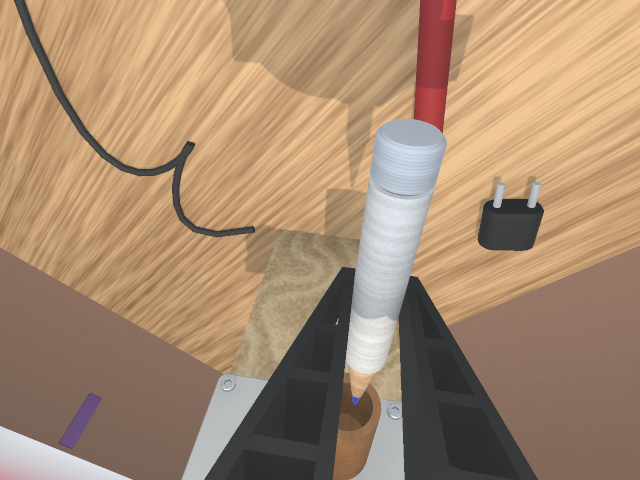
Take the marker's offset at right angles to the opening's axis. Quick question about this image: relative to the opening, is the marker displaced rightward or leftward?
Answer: It's displaced rightward.
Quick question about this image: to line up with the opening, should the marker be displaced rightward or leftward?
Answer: It should be displaced leftward.
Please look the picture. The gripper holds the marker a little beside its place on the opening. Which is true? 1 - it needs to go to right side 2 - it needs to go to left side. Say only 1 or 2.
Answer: 2
